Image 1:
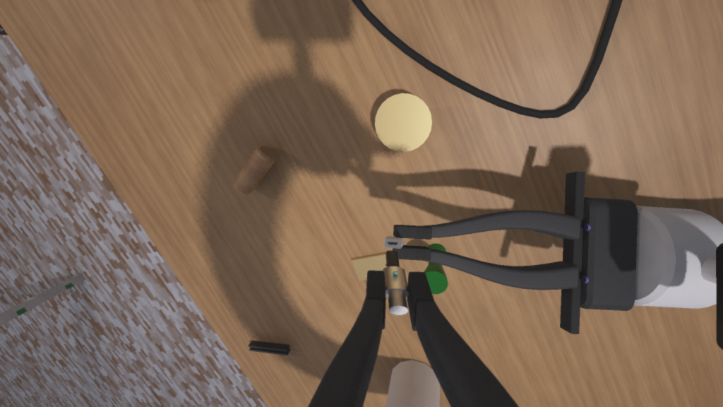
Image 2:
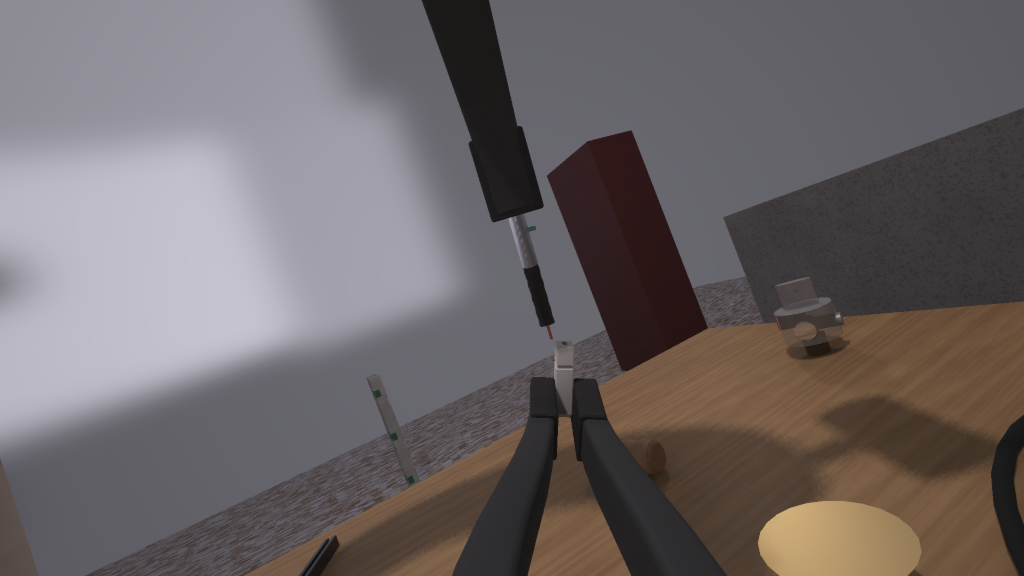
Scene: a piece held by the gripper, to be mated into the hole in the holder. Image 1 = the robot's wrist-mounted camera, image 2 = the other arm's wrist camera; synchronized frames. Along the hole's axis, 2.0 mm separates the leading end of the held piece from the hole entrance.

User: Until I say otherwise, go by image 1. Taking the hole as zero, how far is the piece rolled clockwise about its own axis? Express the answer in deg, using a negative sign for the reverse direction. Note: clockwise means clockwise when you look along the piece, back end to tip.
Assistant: -1
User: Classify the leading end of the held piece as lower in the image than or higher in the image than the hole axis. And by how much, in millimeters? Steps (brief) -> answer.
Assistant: Tip at (391, 251), hole at (392, 243)
Gap along the axis ≈ 2.0 mm
Pushed straight in, it lands at (391, 250)
Its miss has a component of 7.3 px toward the bottom of the picture
Scale that way ≈ 1.63 px/mm
Offset = 7.3 / 1.63 = 4.5 mm
Final answer: Lower, 4.5 mm
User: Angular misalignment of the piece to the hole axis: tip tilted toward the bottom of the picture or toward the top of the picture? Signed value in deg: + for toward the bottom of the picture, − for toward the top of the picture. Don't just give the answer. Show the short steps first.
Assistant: Tip at (391, 251)
50 mm back along its center line: (396, 295)
If it were straight, that would be at (380, 262)
The difference has a component of 33.2 px toward the bottom of the picture
At about 2.19 px/mm, that's 33.2 / 2.19 = 15.2 mm
Its back end leans asin(15.2 / 50) = 18° that way, so its tip points toward the top of the picture
Final answer: -18
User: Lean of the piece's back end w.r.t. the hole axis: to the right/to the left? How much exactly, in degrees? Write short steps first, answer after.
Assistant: Tip at (391, 251)
50 mm back along its center line: (396, 295)
If it were straight, that would be at (380, 262)
The difference has a component of 14.9 px to the right
At about 2.17 px/mm, that's 14.9 / 2.17 = 6.9 mm
Its back end leans asin(6.9 / 50) = 8° that way, so its tip points to the left
Final answer: Right, 8°
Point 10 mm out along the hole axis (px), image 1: (391, 244)
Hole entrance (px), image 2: (564, 343)
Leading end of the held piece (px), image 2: (551, 337)
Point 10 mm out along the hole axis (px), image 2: (565, 313)
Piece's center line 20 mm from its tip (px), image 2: (535, 281)
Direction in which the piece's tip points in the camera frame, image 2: [0.28, 0.94, 0.21]
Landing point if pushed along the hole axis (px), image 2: (550, 342)
